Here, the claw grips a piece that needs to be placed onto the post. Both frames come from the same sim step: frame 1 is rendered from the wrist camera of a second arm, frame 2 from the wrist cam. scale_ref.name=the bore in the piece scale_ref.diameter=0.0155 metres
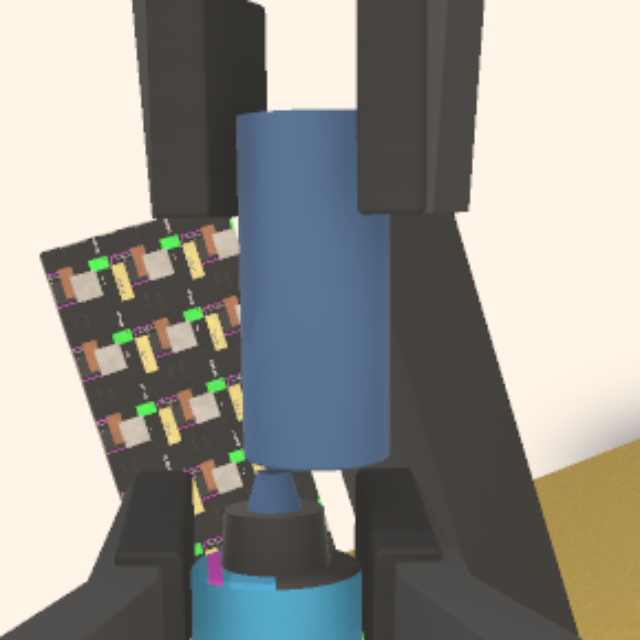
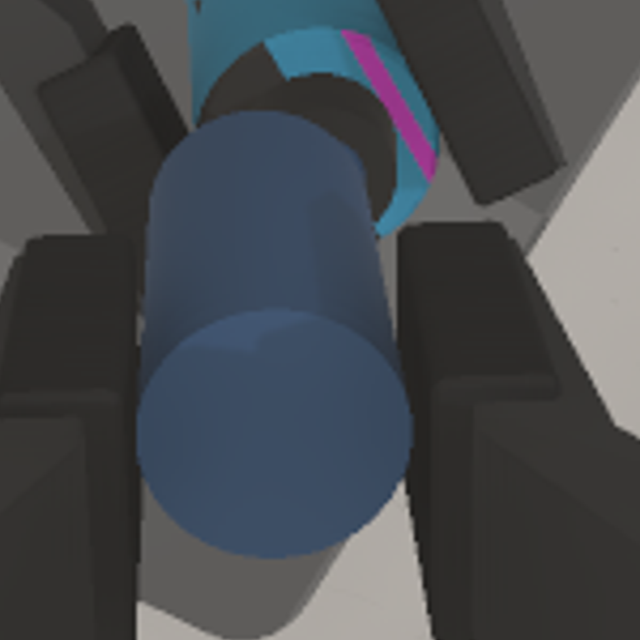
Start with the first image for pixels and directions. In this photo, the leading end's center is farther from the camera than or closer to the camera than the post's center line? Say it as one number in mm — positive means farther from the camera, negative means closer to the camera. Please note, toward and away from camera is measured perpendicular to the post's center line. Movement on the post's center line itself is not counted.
-2.3

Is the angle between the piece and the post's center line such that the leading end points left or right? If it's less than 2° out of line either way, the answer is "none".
none

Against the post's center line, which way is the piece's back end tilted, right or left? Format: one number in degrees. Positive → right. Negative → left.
0

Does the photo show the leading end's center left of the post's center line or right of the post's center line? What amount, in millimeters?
Right, 5.5 mm

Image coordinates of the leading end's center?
(316, 456)

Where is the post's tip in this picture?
(273, 471)

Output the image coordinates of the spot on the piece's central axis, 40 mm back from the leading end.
(312, 129)

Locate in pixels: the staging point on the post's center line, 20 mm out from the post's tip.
(270, 314)

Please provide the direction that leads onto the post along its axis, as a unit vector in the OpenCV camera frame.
[0.02, 0.99, 0.13]

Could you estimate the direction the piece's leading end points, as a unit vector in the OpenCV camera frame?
[0.02, 0.98, 0.17]

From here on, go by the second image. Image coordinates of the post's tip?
(328, 199)

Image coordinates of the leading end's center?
(258, 213)

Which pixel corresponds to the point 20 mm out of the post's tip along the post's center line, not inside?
(347, 300)

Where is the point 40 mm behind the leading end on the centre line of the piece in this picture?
(273, 425)

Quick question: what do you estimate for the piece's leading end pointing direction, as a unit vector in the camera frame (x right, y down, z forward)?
[-0.02, -0.34, 0.94]

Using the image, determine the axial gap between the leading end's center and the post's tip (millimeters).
2.2 mm

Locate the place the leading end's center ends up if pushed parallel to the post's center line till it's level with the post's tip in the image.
(257, 203)

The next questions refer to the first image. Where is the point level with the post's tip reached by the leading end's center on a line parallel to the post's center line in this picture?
(317, 473)

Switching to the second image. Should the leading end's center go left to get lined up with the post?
No
